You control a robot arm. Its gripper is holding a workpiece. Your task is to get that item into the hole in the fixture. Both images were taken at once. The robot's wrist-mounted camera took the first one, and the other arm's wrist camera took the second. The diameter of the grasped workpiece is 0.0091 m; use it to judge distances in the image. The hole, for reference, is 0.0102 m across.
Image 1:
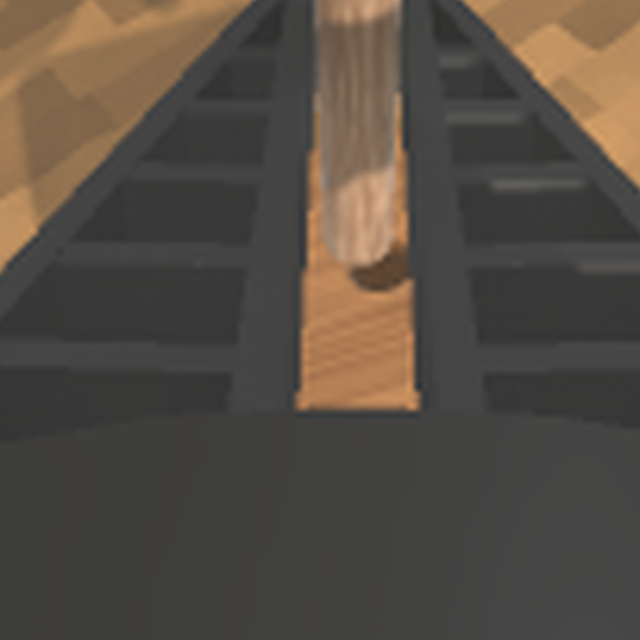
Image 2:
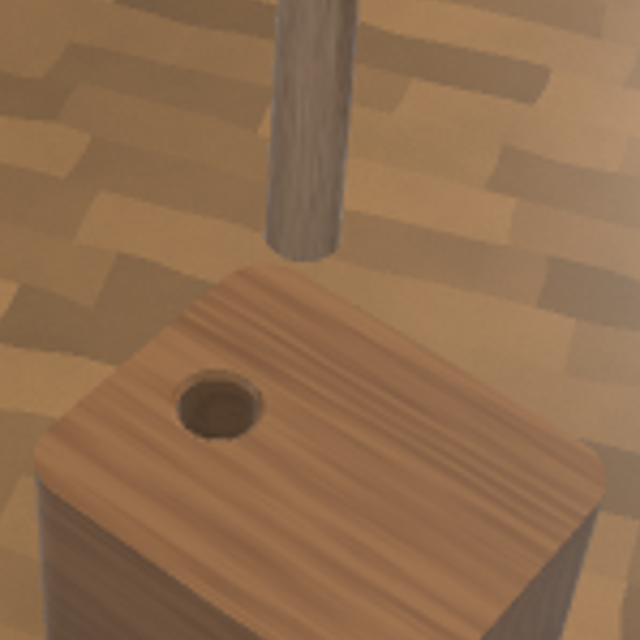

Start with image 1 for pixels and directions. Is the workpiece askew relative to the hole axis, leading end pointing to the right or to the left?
left
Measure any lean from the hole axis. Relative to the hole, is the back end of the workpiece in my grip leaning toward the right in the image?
Yes
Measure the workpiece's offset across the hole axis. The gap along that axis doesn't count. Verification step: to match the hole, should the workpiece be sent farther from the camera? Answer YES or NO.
YES
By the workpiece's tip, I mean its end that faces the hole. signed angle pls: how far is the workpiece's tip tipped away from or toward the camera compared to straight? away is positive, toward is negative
+5°
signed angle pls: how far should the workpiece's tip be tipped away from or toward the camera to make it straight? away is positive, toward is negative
-5°
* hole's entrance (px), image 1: (379,259)
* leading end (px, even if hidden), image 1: (357,239)
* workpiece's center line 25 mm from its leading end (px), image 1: (357,138)
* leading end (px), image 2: (302,245)
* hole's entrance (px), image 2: (217,405)
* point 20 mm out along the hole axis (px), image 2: (223,294)
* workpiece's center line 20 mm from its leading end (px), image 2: (311,103)
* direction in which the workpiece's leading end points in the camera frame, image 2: [-0.05, 0.79, 0.61]
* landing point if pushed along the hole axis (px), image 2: (290,371)
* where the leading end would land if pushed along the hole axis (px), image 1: (376,322)
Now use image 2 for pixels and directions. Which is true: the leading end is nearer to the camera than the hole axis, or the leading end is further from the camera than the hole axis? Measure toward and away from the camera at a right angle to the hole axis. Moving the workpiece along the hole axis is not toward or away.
further
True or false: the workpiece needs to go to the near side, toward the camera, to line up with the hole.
True
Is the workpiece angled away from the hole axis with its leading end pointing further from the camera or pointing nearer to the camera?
nearer
